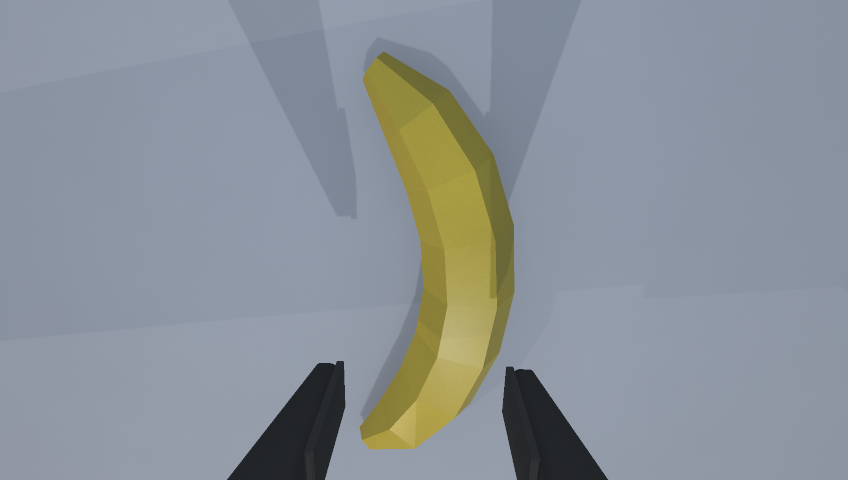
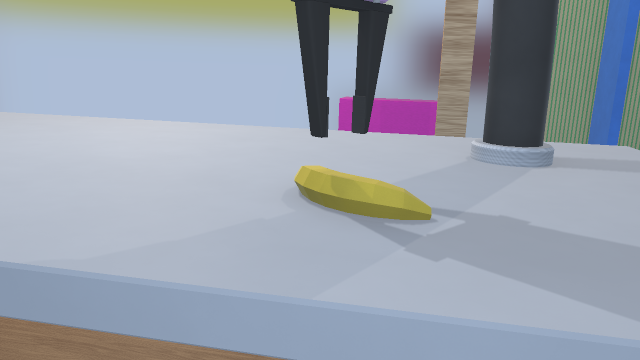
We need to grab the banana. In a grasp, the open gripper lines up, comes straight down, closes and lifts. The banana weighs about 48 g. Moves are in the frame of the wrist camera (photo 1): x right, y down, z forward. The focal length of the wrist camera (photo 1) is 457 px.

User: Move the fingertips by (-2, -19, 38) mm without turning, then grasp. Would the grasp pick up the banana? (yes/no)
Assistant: no

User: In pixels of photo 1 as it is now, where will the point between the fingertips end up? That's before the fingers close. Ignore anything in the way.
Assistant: (417, 285)

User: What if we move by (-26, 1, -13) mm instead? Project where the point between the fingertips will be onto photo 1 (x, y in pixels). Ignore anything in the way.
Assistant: (291, 410)

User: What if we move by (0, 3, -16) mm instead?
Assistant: (425, 429)
